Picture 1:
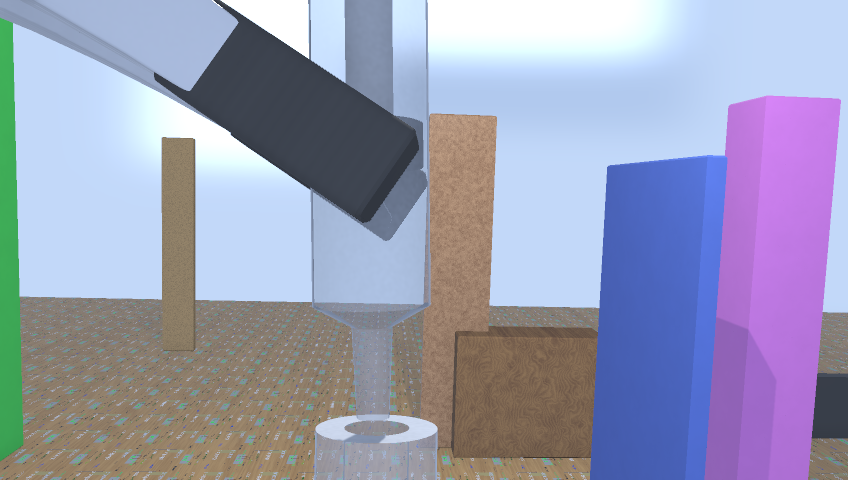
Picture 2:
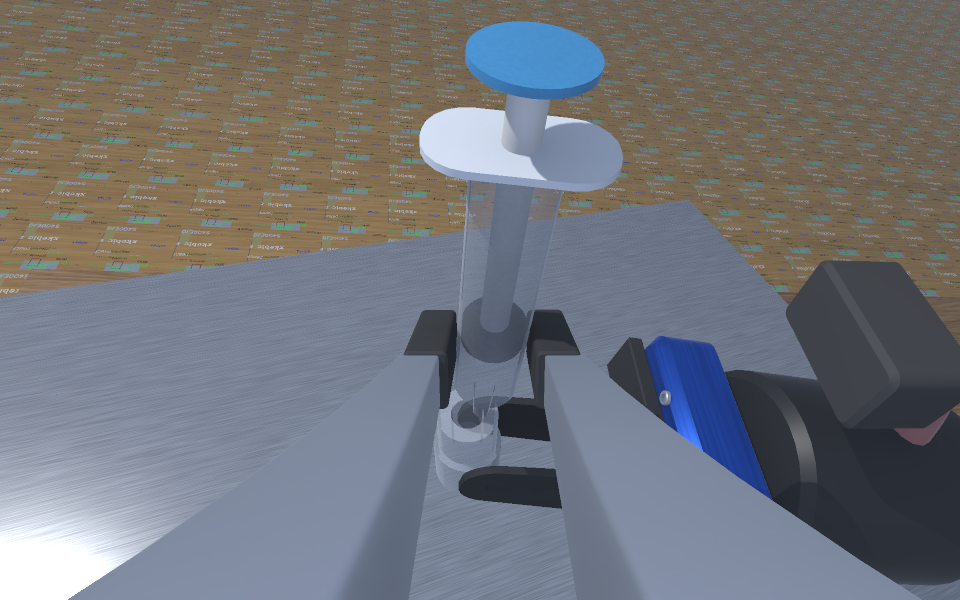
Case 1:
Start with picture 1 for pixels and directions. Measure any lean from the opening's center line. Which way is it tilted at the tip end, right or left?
right
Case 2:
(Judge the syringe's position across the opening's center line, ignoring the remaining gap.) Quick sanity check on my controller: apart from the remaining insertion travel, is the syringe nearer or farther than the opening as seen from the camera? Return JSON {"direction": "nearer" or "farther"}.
{"direction": "nearer"}
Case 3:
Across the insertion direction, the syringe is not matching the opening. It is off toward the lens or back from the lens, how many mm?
Toward the lens, 3.7 mm.
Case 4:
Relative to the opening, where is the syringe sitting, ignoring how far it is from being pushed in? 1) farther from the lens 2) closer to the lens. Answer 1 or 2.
2
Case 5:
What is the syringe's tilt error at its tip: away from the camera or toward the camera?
The tip is off by 3.1° away from the camera.
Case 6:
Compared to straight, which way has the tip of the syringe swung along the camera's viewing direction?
Away from the camera
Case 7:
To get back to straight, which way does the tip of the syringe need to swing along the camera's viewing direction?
Toward the camera
